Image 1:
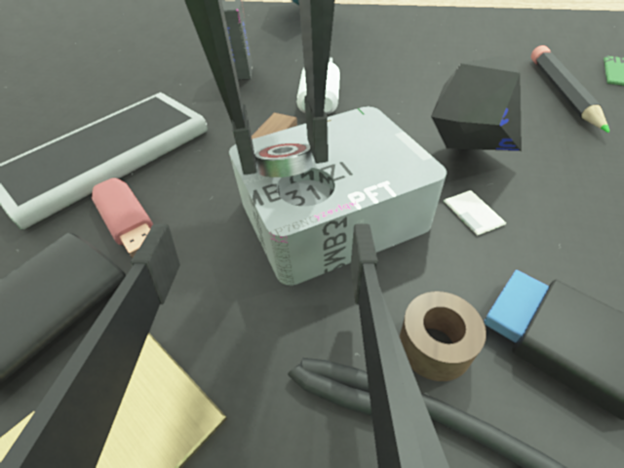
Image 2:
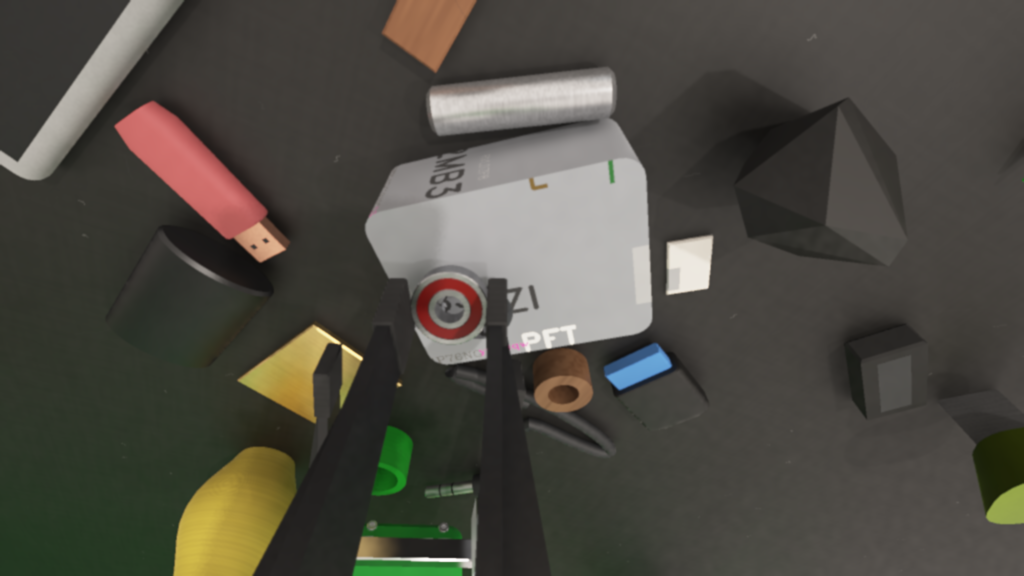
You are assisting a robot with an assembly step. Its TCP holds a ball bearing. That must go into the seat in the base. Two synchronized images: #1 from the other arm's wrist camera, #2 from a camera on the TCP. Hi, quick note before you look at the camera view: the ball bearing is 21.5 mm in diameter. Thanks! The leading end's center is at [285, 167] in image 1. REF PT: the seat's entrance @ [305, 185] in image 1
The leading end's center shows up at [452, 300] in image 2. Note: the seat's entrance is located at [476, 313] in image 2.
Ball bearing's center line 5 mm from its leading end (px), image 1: [283, 154]
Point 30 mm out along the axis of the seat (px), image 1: [300, 114]
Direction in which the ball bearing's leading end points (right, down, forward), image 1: [0.11, 0.87, 0.48]
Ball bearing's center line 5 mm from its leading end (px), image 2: [450, 307]
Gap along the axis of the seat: 3.8 mm
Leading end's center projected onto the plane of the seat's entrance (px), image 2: [453, 292]
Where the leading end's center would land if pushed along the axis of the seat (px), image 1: [286, 174]
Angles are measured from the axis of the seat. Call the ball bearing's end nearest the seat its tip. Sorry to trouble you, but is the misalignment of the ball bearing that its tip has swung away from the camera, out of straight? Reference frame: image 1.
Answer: No
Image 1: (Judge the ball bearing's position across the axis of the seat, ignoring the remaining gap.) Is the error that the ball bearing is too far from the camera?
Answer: Yes
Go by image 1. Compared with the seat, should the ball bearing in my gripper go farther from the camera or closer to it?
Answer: It should go closer to the camera.
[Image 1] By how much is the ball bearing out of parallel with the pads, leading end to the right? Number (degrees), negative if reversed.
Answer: 0
